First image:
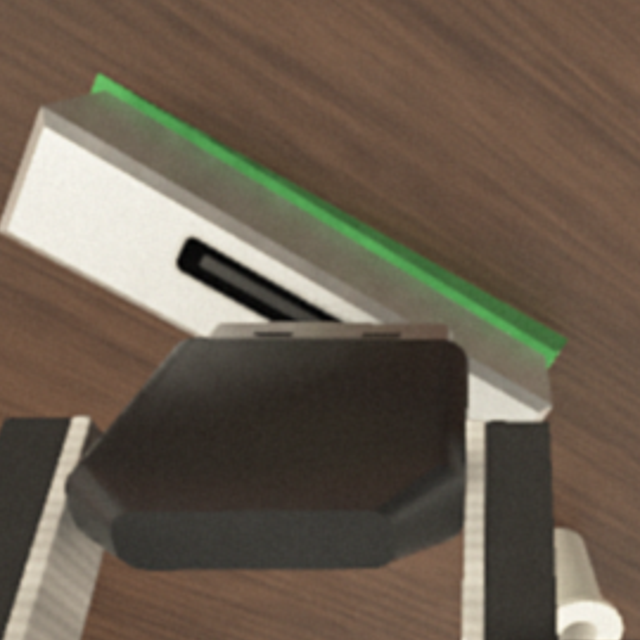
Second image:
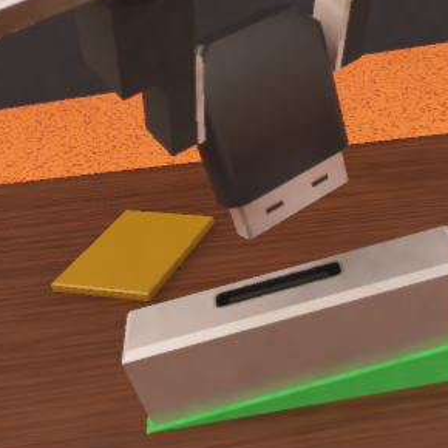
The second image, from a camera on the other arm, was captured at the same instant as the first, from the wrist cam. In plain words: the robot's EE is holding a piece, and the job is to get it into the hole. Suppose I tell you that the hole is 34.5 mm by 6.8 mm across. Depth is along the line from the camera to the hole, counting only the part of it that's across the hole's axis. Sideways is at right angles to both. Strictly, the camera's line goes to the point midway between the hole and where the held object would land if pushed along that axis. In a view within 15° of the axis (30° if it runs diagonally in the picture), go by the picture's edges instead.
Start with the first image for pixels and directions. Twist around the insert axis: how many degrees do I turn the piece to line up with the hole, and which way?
32°, clockwise
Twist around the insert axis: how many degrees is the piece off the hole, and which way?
32°, counterclockwise
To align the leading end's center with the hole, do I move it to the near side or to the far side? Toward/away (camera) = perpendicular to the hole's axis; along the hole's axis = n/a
far side
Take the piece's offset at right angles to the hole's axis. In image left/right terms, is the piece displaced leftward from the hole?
No
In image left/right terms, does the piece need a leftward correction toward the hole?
Yes
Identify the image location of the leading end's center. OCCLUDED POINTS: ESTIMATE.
[334, 343]
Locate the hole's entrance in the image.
[279, 305]
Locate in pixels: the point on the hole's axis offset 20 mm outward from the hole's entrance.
[247, 352]
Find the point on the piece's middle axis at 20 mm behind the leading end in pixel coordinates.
[310, 404]
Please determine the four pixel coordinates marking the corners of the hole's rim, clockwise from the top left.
[188, 231], [381, 342], [362, 373], [171, 267]
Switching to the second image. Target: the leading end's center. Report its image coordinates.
[294, 206]
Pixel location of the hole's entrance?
[278, 284]
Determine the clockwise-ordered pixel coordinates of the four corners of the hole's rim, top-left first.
[215, 294], [338, 260], [342, 274], [216, 308]
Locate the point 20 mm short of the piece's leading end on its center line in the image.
[275, 137]
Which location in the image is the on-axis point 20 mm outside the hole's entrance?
[257, 221]
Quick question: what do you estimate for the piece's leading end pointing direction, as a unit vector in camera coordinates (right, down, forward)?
[0.18, 0.79, 0.58]
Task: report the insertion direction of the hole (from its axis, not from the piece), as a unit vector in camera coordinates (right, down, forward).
[0.19, 0.79, 0.58]
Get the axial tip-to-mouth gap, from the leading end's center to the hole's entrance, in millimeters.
17.8
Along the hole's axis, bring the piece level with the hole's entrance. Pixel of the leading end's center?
[311, 261]
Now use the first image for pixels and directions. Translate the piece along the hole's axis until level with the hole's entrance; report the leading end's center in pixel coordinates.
[352, 303]
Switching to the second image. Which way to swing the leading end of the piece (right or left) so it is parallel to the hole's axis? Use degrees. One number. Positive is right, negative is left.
1
